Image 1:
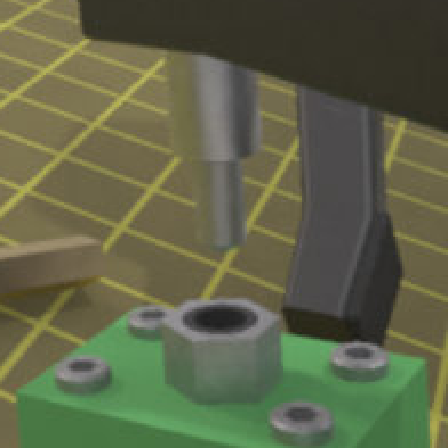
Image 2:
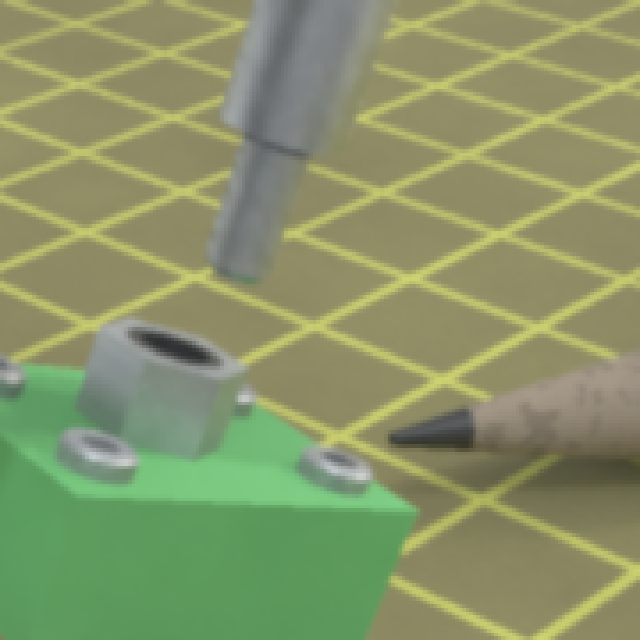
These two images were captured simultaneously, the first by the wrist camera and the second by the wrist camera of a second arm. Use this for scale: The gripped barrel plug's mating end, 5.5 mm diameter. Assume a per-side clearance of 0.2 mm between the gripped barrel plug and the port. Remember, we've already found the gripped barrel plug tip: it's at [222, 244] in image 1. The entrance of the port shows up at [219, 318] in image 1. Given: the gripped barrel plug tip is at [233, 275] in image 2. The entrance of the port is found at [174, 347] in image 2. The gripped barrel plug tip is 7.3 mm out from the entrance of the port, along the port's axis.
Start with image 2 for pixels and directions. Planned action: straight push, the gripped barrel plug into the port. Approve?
Not yet. Move the gripped barrel plug 2.6 mm to the left and 1.8 mm further from the camera. Then push it straight in.
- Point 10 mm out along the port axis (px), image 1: [213, 230]
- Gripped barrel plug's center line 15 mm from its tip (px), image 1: [213, 113]
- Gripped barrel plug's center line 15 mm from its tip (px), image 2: [298, 81]
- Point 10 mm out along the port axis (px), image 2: [215, 227]
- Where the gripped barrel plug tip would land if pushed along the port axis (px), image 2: [203, 363]
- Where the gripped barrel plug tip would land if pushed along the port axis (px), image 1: [227, 307]

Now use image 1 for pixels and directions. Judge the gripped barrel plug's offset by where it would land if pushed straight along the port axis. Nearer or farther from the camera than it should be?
farther

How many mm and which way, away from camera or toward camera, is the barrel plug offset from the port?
3.1 mm away from the camera.
